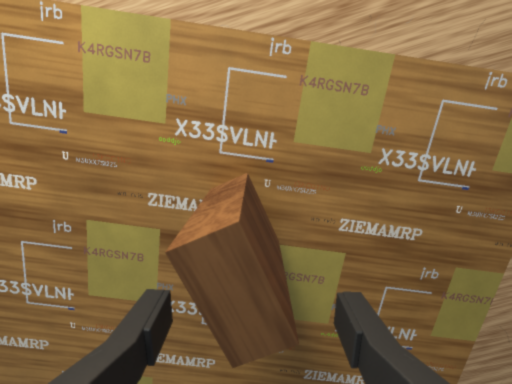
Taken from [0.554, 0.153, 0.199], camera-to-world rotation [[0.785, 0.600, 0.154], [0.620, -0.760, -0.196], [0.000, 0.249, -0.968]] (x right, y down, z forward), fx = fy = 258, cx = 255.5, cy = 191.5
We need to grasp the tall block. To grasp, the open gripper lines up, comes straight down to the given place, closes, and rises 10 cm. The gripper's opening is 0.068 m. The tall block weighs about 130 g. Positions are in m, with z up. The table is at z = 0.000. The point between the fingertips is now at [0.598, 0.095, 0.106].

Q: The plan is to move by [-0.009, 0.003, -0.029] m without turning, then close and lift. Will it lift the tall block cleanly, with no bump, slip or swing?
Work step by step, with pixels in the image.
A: Open fingertips: [178, 253] and [309, 255]
Their height above the table: 0.077 m
Way in: clear.
The fingers overlap it by 0.028 m from their tips.
Width at the pads: 0.042 m
Once gripped, the pads press on it about 5° from head-on.
Weight: about 130 g
Center of mass: [242, 244], 0.007 m horizontally from the middle of where it's gripped
The pads can hold that.
Answer: Yes
